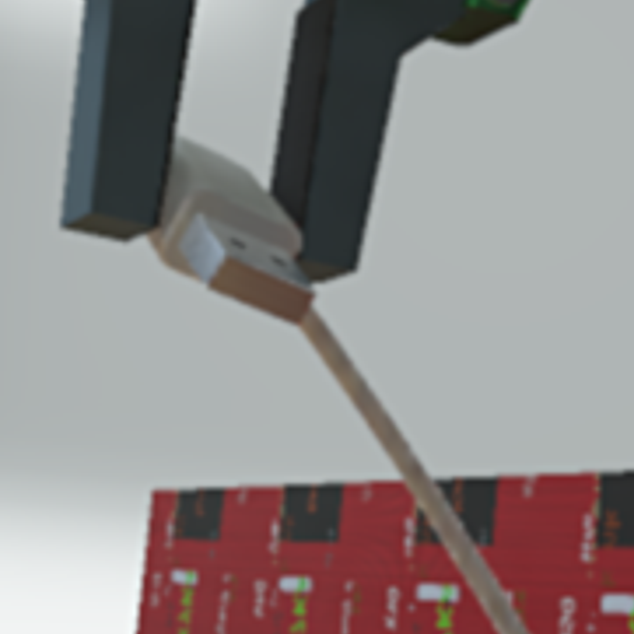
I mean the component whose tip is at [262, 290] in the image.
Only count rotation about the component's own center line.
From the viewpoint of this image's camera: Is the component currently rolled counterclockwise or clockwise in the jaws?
clockwise
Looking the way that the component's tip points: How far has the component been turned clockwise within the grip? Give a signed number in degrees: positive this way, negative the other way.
-11
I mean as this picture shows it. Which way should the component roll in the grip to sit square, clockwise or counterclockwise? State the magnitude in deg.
counterclockwise, 11 degrees
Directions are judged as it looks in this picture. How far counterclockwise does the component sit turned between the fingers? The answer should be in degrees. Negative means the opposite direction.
-11
